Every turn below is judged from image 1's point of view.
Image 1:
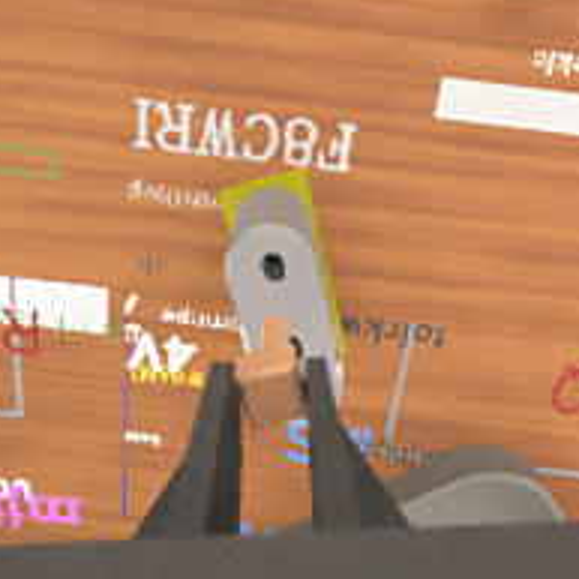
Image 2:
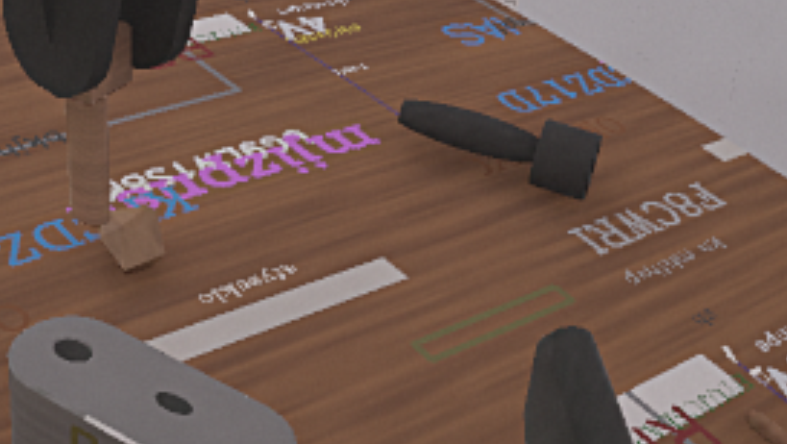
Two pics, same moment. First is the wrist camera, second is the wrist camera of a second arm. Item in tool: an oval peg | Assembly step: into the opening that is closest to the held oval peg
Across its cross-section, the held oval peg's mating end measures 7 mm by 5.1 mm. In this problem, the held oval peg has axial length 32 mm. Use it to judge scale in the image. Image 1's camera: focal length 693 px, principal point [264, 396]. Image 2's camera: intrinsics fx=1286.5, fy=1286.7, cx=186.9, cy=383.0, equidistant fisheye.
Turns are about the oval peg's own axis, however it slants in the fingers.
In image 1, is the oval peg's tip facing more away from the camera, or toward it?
away
